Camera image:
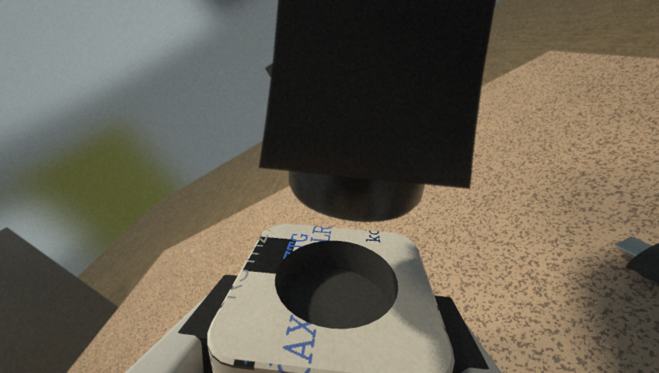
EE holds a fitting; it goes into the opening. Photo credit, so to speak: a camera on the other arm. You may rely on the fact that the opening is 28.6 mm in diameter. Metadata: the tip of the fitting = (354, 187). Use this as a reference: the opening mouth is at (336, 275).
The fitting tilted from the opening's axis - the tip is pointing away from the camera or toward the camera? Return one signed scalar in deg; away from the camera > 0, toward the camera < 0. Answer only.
3
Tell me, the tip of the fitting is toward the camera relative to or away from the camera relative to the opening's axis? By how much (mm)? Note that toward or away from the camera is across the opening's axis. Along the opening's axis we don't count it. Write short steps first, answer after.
Tip at (354, 187), opening at (336, 275)
Gap along the axis ≈ 23.9 mm
Pushed straight in, it lands at (345, 282)
Its miss has a component of 6.1 px toward the camera
Scale that way ≈ 3.05 px/mm
Offset = 6.1 / 3.05 = 2.0 mm
=> toward, 2.0 mm
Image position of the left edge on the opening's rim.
(277, 269)
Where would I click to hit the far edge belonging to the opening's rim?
(339, 240)
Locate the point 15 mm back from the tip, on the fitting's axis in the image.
(363, 108)
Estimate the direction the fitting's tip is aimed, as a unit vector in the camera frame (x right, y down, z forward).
[-0.07, 0.89, 0.45]
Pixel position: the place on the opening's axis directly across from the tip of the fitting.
(342, 182)
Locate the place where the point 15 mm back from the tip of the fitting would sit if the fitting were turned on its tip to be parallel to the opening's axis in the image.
(360, 107)
